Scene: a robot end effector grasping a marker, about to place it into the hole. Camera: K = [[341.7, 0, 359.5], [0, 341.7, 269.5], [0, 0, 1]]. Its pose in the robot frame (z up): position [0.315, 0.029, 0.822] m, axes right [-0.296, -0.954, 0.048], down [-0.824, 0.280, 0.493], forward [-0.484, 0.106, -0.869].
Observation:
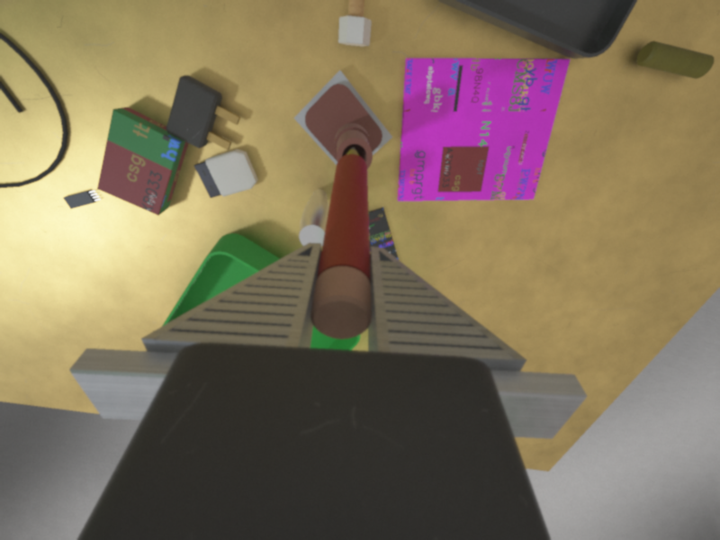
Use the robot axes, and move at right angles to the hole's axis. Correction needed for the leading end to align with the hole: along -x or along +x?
-x
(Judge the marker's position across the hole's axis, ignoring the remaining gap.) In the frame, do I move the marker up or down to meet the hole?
down
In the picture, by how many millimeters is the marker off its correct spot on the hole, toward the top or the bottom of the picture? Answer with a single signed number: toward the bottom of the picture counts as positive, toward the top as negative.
-10 mm
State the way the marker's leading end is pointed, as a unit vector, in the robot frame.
[0.11, -0.09, -0.99]
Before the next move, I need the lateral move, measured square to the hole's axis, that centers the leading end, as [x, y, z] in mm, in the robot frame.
[-9.6, 1.3, 0.0]
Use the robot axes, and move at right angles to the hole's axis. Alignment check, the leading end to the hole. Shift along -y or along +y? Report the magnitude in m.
0.001 m +y
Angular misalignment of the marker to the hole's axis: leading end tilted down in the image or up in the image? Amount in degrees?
7° up
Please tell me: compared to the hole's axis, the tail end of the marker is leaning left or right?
left
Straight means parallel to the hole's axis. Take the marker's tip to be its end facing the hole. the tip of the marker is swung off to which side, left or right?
right
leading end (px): [353, 148]
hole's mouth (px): [354, 156]
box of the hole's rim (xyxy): [342, 143, 366, 169]
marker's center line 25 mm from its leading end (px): [352, 163]
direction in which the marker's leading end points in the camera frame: [0.01, -0.60, 0.80]
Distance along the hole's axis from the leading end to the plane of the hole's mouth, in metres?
Hard to tell when looking along the axis: probably 0.007 to 0.032 m. A side view would settle it.
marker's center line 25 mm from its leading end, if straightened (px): [354, 157]
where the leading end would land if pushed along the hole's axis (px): [351, 141]
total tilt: 8°
